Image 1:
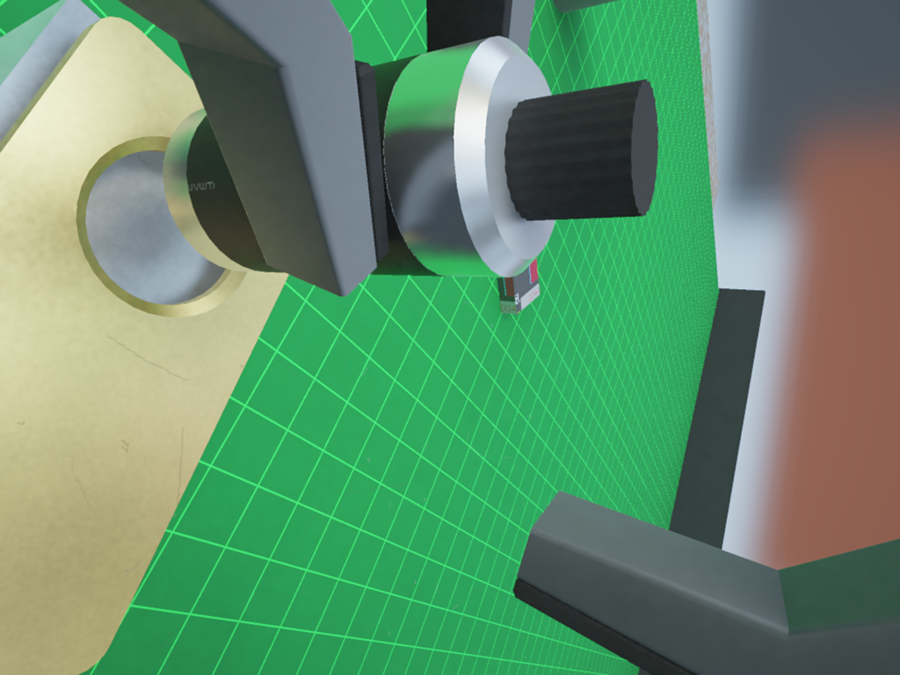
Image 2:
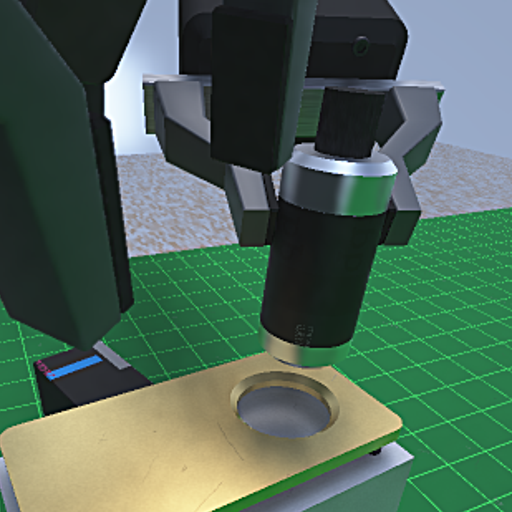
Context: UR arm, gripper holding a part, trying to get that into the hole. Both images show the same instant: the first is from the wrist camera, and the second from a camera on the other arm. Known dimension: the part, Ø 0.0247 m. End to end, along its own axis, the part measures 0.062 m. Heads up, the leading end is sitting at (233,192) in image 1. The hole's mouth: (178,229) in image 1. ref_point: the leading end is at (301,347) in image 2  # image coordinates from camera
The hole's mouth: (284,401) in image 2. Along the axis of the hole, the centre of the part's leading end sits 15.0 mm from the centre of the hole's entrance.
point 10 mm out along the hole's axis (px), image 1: (210,229)
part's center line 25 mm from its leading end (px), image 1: (353,180)
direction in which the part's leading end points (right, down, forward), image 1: [-0.85, -0.08, 0.52]
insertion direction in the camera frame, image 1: [-0.82, -0.11, 0.56]
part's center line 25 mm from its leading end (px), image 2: (319,260)
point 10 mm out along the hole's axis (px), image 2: (288,372)
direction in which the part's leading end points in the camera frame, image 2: [-0.09, 0.83, 0.55]
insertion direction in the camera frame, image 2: [-0.03, 0.84, 0.55]
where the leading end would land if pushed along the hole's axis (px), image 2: (295,392)
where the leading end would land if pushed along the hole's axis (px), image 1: (182,196)
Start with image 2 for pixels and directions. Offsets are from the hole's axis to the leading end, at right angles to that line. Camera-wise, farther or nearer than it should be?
Farther
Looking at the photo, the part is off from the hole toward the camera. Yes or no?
No
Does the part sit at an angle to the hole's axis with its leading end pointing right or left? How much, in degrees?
3° left
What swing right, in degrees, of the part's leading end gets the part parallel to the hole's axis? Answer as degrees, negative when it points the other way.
3
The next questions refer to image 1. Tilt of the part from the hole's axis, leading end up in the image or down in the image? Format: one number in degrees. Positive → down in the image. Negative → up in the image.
1
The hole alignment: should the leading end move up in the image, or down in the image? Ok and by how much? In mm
5.6 mm down
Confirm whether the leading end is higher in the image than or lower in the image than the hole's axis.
higher
